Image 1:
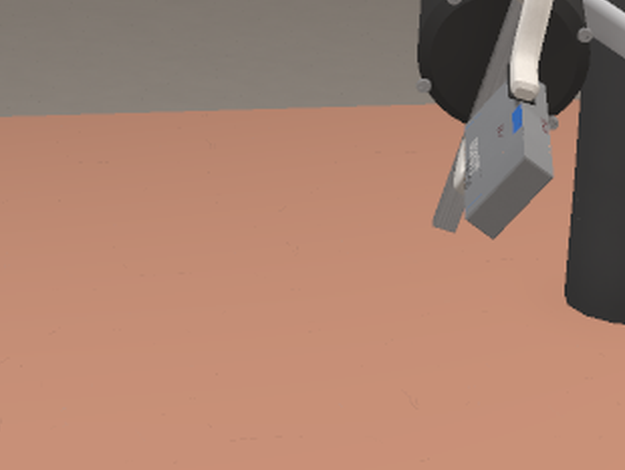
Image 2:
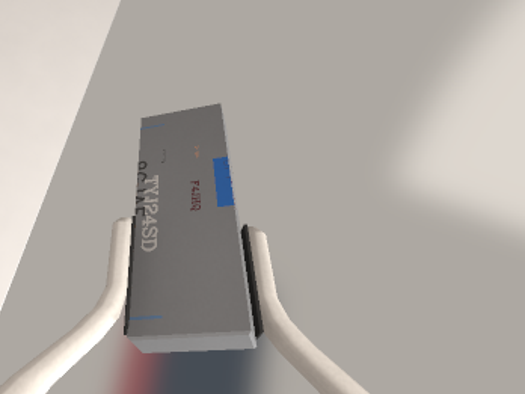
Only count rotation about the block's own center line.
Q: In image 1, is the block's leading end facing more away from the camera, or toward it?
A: toward
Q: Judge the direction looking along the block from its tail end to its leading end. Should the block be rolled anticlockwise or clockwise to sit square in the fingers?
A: clockwise
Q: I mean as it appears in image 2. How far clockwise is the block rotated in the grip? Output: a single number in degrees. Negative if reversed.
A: -21
